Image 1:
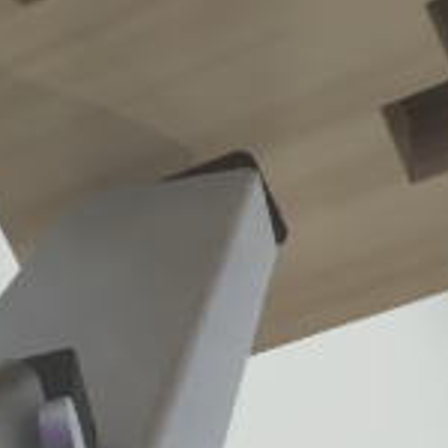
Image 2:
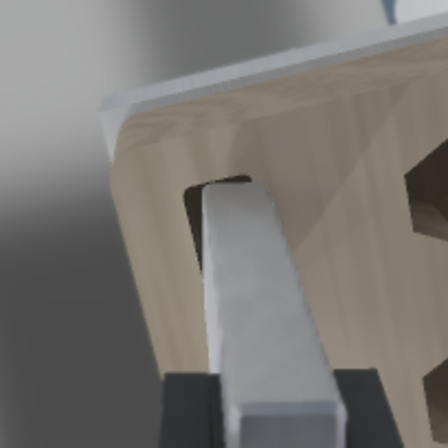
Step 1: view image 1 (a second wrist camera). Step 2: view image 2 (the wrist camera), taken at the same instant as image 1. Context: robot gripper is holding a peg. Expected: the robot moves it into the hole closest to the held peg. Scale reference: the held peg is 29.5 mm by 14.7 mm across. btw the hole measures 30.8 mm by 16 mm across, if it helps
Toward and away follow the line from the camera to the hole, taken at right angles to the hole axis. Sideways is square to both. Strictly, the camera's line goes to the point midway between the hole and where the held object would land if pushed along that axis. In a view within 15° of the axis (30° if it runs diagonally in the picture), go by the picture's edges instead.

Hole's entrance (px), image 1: (178, 228)
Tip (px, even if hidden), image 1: (173, 224)
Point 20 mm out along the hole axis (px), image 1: (152, 279)
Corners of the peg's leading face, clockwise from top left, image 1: (80, 201), (252, 172), (270, 249), (99, 274)
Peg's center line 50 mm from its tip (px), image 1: (95, 378)
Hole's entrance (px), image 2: (230, 244)
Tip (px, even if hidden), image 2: (235, 244)
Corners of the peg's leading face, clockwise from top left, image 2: (207, 187), (263, 186), (262, 299), (209, 301)
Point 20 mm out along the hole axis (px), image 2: (236, 275)
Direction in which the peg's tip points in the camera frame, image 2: [0.04, -0.36, 0.93]
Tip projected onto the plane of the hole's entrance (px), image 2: (235, 243)
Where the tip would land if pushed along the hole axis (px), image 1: (175, 222)
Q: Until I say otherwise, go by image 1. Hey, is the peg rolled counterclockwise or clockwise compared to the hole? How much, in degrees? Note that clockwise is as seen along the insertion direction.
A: Clockwise, 12 degrees
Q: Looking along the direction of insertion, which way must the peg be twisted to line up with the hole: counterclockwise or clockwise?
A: counterclockwise
